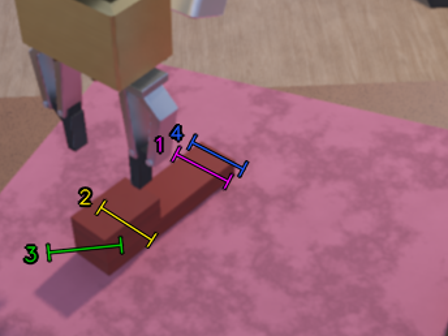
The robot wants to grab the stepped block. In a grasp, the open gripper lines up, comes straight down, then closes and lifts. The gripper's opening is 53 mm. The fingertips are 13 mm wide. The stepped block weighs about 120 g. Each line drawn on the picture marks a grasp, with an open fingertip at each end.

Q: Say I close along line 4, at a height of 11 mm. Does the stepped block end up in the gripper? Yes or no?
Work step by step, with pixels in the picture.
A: Open fingertips: (191, 142) and (243, 169)
Way in: clear.
The fingers overlap it by 7 mm from their tips.
Width at the pads: 35 mm
Once gripped, the pads press on it head-on.
Weight: about 120 g
Center of mass: (145, 208), 83 mm horizontally from the middle of where it's gripped
The pads can hold that.
Answer: Yes
